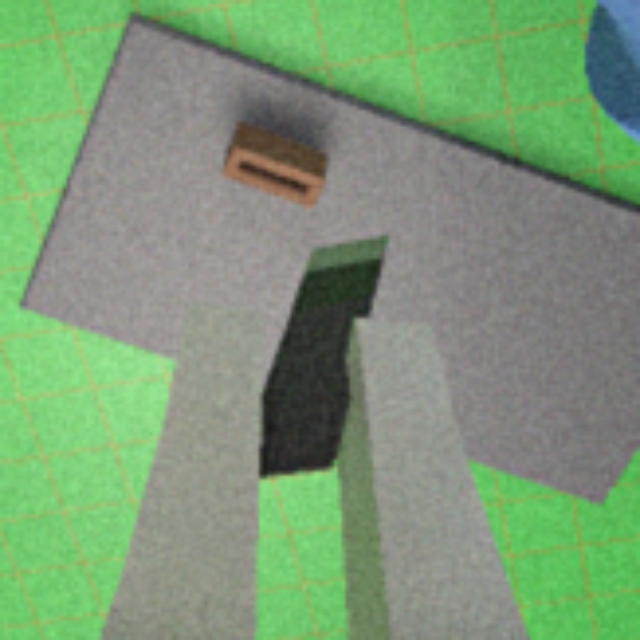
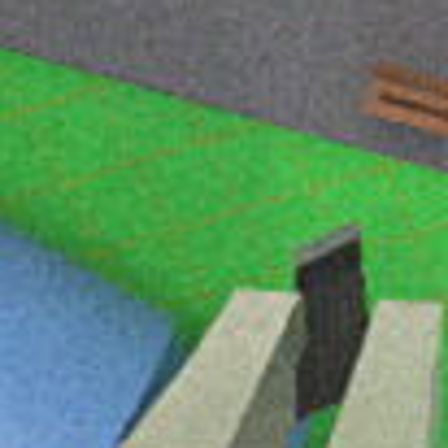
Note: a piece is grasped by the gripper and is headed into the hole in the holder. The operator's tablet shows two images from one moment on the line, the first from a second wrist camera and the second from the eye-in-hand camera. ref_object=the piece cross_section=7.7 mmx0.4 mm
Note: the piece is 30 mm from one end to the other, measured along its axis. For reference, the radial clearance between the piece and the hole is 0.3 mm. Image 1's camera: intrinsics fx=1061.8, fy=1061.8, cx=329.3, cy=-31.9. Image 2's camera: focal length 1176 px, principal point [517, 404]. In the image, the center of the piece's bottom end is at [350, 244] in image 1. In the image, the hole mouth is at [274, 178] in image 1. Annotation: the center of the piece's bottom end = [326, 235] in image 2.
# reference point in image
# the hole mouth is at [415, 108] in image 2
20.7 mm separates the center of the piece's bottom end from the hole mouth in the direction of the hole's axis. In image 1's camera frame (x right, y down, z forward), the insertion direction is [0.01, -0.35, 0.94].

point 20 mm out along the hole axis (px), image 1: [261, 285]
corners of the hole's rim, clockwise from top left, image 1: [242, 162], [308, 186], [305, 194], [238, 169]
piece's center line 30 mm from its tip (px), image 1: [282, 472]
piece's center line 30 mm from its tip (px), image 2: [335, 401]
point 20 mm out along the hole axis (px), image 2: [399, 179]
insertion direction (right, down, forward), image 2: [0.01, -0.57, 0.82]
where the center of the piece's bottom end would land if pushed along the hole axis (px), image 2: [351, 157]
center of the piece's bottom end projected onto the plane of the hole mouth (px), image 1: [349, 138]
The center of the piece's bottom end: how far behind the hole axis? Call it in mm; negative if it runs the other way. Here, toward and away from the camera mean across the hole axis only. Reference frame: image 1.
-5.8
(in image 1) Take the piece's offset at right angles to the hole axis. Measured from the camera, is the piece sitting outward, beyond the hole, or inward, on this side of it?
Inward
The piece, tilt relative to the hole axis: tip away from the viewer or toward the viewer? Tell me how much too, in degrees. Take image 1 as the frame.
away, 2.5 degrees
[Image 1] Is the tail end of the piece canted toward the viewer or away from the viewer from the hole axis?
toward
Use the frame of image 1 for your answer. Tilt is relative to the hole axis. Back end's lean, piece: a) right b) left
b
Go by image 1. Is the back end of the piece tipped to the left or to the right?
left
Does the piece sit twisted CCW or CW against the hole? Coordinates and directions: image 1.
It sits twisted 40.6° CCW.
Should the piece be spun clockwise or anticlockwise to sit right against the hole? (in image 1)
clockwise
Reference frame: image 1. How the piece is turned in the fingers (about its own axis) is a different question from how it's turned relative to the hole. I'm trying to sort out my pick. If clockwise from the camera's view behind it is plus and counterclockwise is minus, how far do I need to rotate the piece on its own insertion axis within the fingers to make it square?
26.3°
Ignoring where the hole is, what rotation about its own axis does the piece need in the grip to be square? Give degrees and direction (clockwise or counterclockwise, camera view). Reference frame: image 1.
26.3° clockwise
